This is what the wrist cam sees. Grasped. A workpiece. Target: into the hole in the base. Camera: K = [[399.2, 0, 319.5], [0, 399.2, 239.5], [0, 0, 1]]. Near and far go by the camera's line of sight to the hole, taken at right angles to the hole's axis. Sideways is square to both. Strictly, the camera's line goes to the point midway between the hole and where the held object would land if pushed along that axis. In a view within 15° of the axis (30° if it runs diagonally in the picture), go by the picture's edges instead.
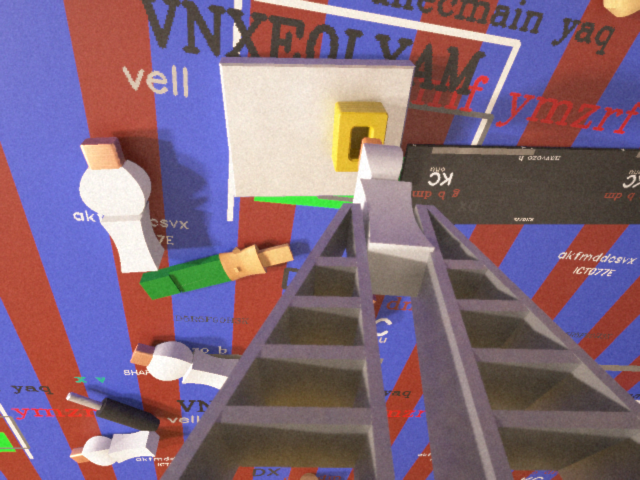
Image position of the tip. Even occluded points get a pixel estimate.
(369, 153)

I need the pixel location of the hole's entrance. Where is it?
(360, 144)

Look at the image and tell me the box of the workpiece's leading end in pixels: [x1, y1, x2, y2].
[357, 137, 381, 169]

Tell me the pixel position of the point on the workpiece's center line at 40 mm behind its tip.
(387, 240)

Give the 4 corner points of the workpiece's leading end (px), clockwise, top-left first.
(363, 137), (381, 138), (375, 169), (357, 167)

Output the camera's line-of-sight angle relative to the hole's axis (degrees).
28 degrees

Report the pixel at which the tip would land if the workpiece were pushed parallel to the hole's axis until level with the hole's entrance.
(365, 144)

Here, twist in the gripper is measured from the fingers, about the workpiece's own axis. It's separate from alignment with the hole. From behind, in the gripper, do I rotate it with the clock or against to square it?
against

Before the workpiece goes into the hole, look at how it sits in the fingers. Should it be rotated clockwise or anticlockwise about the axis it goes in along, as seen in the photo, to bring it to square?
It should be rotated anticlockwise.

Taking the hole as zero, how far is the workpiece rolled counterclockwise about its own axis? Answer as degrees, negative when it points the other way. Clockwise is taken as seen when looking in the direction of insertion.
-3

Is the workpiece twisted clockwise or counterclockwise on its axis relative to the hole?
Clockwise

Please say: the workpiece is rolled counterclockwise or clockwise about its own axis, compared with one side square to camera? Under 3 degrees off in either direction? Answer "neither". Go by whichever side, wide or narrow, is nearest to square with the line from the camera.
Clockwise

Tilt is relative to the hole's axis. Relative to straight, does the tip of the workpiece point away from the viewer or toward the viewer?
away

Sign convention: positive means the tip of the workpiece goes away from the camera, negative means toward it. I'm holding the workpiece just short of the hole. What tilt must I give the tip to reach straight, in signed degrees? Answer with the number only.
-2

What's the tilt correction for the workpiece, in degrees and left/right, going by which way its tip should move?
4° left

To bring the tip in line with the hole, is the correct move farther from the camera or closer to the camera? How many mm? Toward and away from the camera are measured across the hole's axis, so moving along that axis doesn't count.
Closer, 0.6 mm

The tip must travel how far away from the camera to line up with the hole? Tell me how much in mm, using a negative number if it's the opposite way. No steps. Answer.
-0.6
